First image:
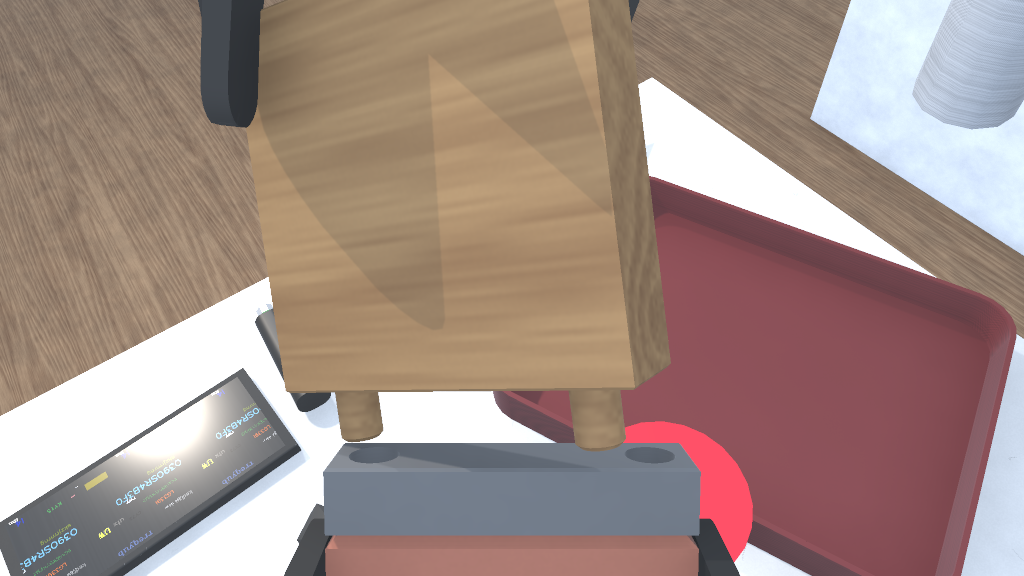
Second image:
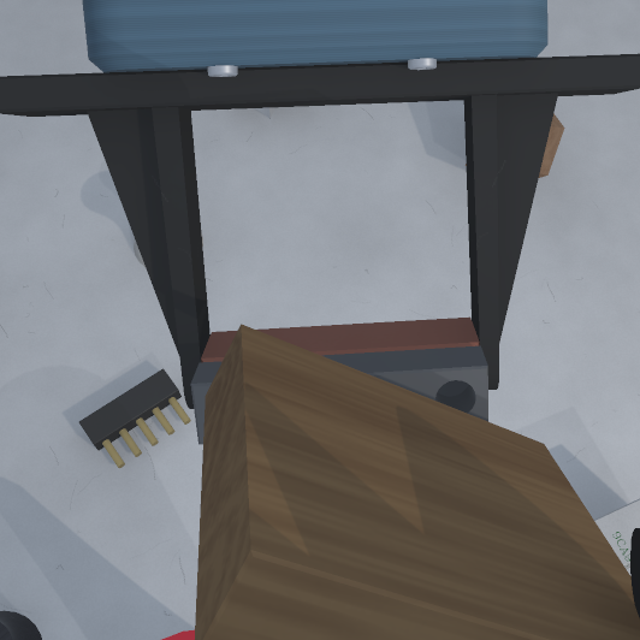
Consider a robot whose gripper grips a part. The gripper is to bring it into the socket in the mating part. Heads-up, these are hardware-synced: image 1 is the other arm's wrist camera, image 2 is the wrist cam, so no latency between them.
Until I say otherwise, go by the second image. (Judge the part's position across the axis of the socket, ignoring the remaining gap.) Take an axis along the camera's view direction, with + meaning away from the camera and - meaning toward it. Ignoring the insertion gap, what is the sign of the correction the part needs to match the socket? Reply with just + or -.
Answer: +

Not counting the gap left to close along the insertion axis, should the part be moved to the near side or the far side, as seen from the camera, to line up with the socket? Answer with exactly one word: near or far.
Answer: far

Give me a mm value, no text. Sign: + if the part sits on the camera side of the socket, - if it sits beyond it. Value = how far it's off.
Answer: 3

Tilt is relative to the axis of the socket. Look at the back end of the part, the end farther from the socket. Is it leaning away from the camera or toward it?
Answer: Away

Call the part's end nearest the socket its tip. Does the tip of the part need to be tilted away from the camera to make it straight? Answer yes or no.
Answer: yes

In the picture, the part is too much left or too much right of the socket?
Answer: Too much right

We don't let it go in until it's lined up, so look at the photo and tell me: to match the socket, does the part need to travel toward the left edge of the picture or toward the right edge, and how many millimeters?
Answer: Toward the left edge, 6 mm

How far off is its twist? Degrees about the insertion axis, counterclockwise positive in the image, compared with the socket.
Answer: -30.0

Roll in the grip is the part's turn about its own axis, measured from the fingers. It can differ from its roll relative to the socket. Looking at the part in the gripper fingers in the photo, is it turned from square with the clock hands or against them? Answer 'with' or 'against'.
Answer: with

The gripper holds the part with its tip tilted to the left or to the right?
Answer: The tip is tilted to the left.

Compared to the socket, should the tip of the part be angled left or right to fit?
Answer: Right.

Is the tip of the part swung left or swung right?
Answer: It's swung left.
